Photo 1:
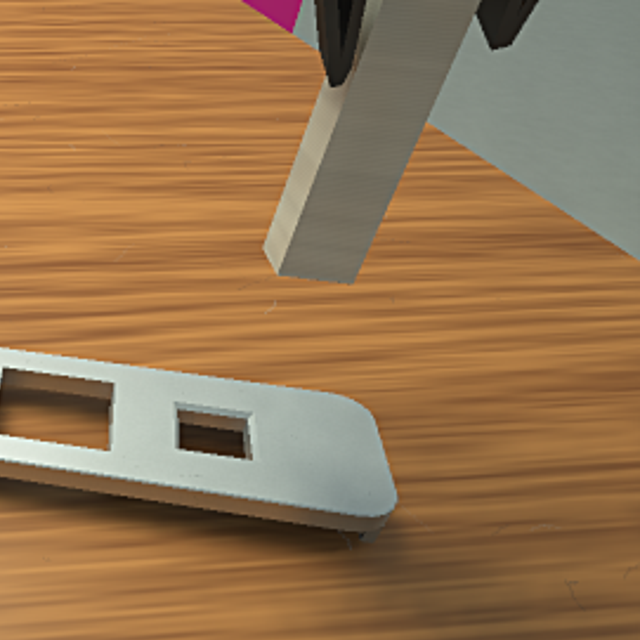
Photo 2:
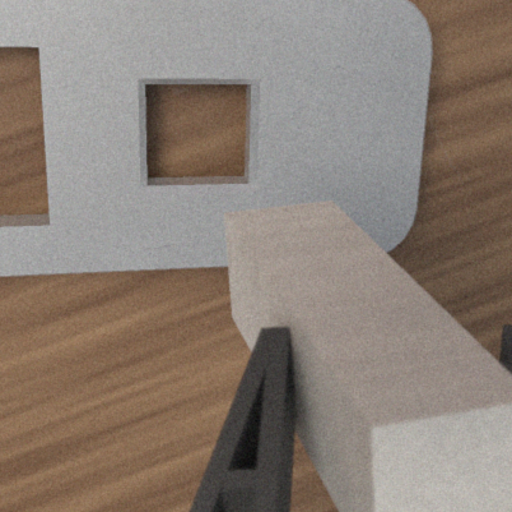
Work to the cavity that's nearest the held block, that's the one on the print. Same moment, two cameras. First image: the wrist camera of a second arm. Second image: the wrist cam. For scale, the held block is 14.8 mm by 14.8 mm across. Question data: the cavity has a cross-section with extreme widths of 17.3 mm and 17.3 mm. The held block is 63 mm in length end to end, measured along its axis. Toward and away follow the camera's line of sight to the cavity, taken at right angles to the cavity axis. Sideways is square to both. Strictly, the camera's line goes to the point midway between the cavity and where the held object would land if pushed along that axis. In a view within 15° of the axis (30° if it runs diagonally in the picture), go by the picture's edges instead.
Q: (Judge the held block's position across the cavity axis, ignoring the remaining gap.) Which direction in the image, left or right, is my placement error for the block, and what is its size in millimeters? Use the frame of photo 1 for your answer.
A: Right, 5.2 mm
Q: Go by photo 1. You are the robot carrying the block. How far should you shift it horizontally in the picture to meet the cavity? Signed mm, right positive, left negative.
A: -5.2 mm
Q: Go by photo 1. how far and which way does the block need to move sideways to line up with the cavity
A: 5.2 mm left
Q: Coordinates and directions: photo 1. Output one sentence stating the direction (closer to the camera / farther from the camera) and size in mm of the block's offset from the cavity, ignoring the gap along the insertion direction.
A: The block is 1.4 mm closer to the camera.
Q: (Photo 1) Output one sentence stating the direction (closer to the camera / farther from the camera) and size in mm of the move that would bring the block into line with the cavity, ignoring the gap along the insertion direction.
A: Move it 1.4 mm farther from the camera.
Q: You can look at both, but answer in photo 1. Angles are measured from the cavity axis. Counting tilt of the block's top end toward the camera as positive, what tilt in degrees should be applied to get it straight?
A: 6°
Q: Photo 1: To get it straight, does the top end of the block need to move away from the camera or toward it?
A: Toward
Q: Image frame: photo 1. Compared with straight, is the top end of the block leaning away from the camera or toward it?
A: Away
